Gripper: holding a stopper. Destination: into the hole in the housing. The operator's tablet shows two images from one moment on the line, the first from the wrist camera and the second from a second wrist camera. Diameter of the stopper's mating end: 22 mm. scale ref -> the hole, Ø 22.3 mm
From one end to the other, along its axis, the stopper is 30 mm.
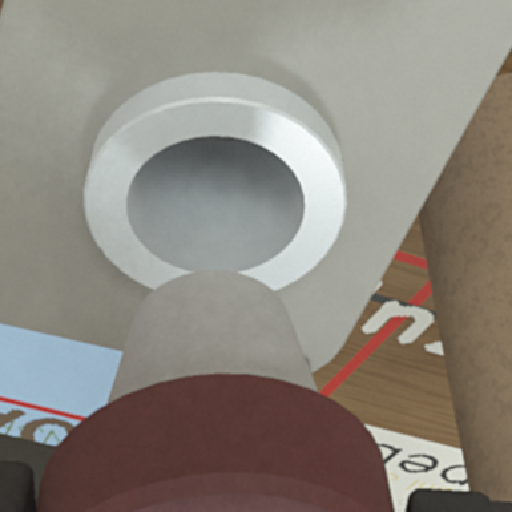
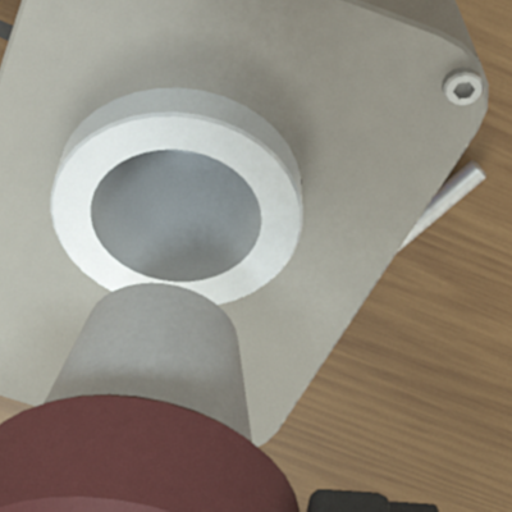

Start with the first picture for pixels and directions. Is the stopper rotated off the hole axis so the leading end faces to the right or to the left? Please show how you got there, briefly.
Leading end at (211, 330)
10 mm back along its center line: (213, 408)
If it were straight, that would be at (208, 410)
The difference has a component of 4.7 px to the right
At about 10.26 px/mm, that's 4.7 / 10.26 = 0.5 mm
Its back end leans asin(0.5 / 10) = 3° that way, so its leading end points to the left
Answer: Left
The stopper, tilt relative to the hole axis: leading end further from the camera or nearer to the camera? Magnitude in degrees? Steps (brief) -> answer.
Leading end at (211, 330)
10 mm back along its center line: (213, 408)
If it were straight, that would be at (208, 410)
The difference has a component of 1.9 px nearer to the camera
At about 6.92 px/mm, that's 1.9 / 6.92 = 0.3 mm
Its back end leans asin(0.3 / 10) = 2° that way, so its leading end points further from the camera
Answer: 2° further
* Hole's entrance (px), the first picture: (215, 208)
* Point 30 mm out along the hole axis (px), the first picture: (208, 413)
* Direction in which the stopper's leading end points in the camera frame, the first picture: [-0.08, -0.45, 0.89]
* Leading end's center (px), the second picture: (162, 337)
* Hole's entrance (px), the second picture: (175, 218)
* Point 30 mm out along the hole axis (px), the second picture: (152, 417)
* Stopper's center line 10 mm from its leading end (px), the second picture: (148, 416)
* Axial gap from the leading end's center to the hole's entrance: 19.7 mm
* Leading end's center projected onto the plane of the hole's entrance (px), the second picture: (175, 218)
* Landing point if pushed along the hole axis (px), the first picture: (215, 208)
